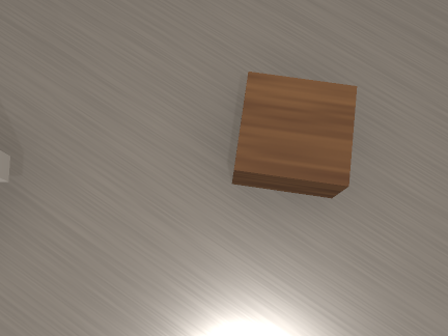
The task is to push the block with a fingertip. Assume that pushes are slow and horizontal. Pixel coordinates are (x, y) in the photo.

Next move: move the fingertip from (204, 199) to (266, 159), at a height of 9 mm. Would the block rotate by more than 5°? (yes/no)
no
